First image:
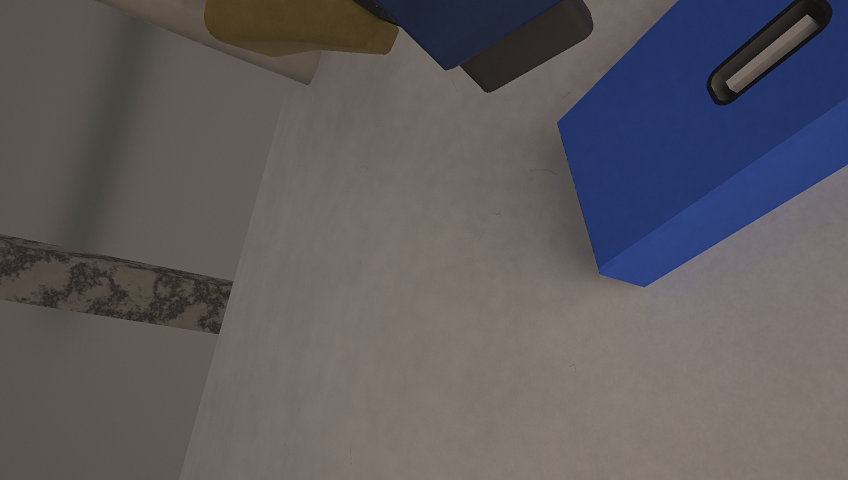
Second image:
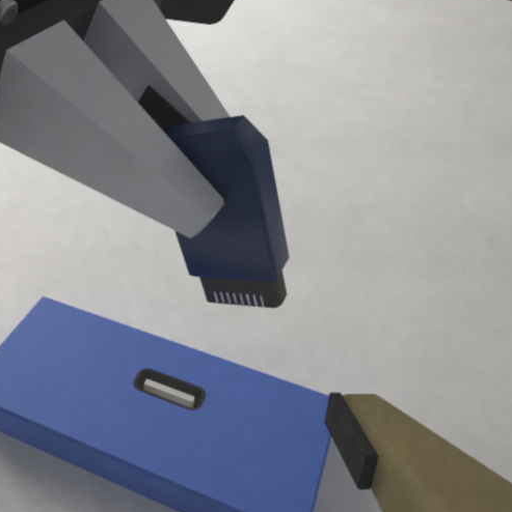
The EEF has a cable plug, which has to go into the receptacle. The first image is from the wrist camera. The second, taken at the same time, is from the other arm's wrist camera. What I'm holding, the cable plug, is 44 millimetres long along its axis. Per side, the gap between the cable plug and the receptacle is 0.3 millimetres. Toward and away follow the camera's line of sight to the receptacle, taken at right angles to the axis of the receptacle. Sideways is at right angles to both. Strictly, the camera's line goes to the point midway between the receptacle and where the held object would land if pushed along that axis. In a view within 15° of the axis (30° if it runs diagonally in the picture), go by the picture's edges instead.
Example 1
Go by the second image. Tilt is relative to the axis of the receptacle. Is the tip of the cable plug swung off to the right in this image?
Yes.

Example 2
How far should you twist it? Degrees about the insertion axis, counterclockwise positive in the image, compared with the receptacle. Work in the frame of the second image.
+5

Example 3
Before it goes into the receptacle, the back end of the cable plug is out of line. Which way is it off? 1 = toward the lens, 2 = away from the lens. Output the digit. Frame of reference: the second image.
2

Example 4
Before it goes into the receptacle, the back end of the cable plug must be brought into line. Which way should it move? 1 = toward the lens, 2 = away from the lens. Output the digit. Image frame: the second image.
1

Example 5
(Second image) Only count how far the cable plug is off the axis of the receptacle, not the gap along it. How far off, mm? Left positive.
-17.5 mm

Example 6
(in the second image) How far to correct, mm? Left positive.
17.5 mm

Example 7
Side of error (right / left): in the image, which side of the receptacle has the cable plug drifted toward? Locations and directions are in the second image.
Right
